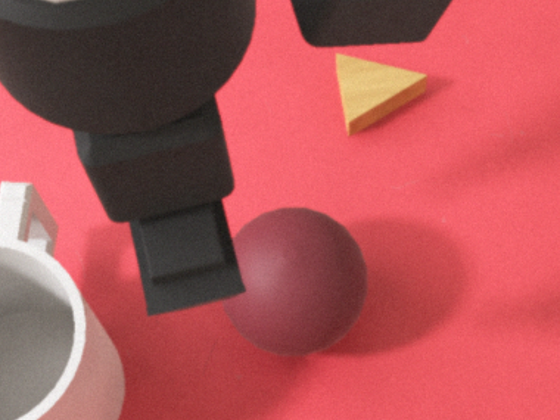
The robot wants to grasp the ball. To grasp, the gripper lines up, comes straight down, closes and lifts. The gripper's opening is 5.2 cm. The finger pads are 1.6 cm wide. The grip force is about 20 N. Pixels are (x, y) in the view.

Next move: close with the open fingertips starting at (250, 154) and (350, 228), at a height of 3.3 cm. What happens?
A finger hits the ball on the way in.
